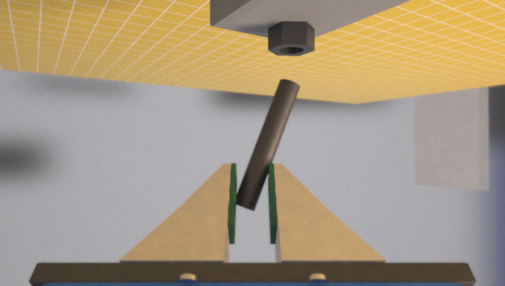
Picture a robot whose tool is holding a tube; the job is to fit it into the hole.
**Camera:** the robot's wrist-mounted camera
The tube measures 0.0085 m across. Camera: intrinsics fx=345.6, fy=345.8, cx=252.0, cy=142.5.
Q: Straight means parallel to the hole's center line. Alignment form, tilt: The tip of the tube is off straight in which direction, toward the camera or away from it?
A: The tip is off straight by 10.8° away from the camera.
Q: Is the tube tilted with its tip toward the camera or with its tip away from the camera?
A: It's tilted 10.8° with its tip away from the camera.
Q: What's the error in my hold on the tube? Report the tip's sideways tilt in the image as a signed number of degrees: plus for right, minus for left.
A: 19.6°
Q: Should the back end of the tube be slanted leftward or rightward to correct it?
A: It should be slanted rightward.
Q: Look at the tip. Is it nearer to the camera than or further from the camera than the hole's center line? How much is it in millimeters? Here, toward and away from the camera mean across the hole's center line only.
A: further, 1.2 mm
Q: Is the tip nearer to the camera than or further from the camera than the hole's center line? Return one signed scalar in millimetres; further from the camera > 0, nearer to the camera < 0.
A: 1.2
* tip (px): [289, 84]
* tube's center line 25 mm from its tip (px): [268, 142]
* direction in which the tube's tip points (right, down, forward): [0.35, -0.92, 0.15]
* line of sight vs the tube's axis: 70.3°
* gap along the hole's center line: 13.1 mm
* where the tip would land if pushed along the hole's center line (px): [289, 51]
